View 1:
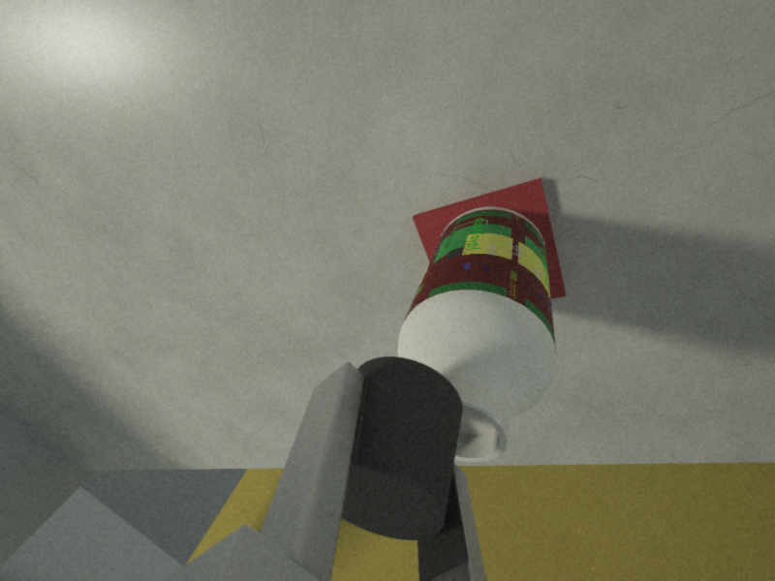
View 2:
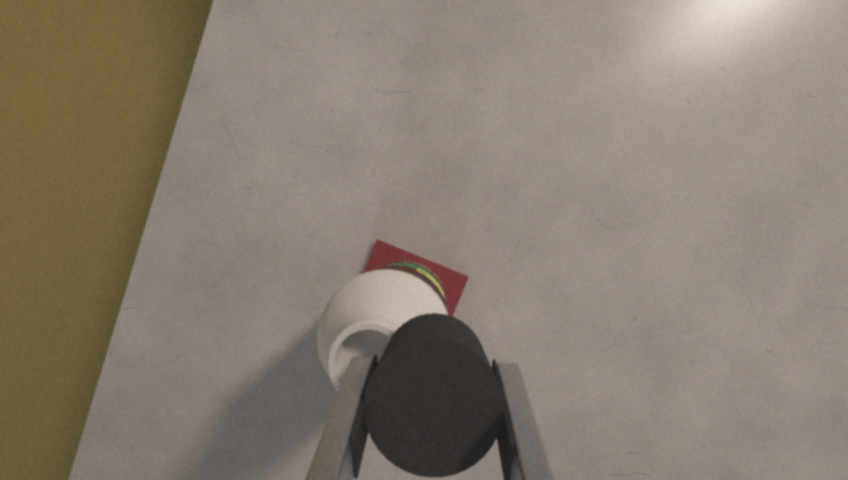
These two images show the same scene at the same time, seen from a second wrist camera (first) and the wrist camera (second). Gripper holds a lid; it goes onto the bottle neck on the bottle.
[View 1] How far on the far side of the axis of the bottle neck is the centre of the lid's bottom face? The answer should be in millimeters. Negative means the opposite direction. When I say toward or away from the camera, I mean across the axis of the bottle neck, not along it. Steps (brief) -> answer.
View 1: leading end at (405, 398), bottle neck at (459, 434)
View 2: leading end at (434, 363), bottle neck at (368, 364)
Let g be the gap along the axis, d the offset away from view 1's camera, and s the offset to the right in view 1
s ≈ -18.2 mm
In view 1 it looks -5.9 mm out along the axis: 0.81 g + 0.58 d + 0.05 s = -5.9
In view 2 it looks 18.5 mm across the axis (right is positive): -0.94 d - 0.33 s = 18.5
Solving: g = 3.4 mm, d = -13.3 mm
Answer: -13.3
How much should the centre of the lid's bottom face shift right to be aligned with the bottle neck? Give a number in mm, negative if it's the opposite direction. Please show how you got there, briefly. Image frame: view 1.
Leading end at (405, 398), bottle neck at (459, 434)
Gap along the axis ≈ 3.2 mm
Pushed straight on, it lands at (408, 390)
Its miss has a component of 61.0 px left
Scale that way ≈ 3.36 px/mm
Offset = 61.0 / 3.36 = 18.2 mm
Answer: 18.2
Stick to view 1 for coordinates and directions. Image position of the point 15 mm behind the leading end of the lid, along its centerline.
(390, 443)
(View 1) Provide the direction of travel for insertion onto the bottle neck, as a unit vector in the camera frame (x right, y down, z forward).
[0.30, -0.54, 0.79]
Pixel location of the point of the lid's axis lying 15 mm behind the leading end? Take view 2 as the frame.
(433, 382)
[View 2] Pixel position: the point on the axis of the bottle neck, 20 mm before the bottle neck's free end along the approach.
(353, 389)
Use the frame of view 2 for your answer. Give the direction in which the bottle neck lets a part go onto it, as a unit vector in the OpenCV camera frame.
[0.03, 0.00, 1.00]
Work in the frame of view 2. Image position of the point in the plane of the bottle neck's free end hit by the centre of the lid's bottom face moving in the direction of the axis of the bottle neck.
(434, 360)
